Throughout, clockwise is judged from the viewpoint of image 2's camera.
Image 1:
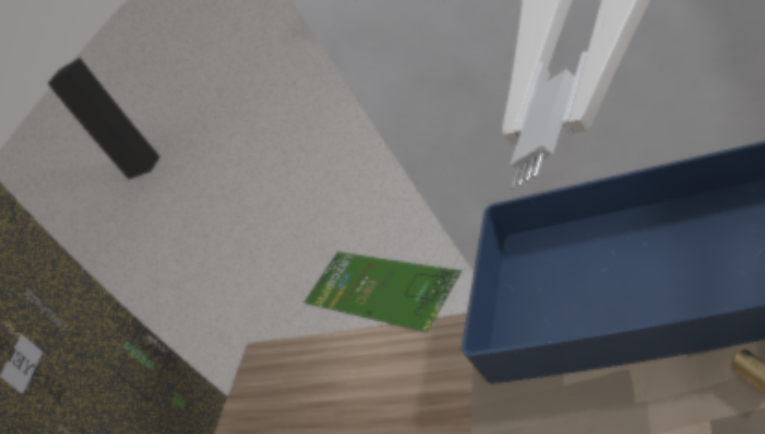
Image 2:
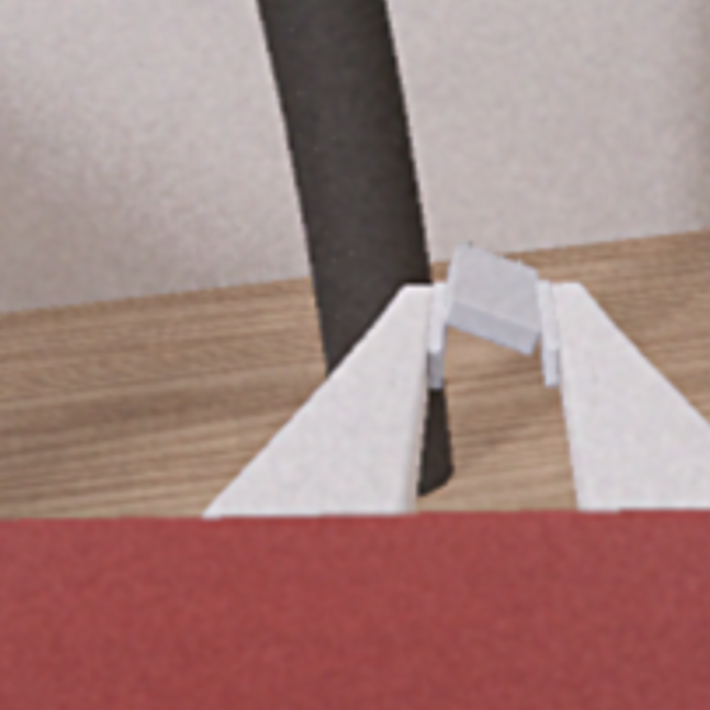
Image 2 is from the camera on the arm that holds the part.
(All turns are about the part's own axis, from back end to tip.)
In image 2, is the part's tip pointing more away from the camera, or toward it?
away

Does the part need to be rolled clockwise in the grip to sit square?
no
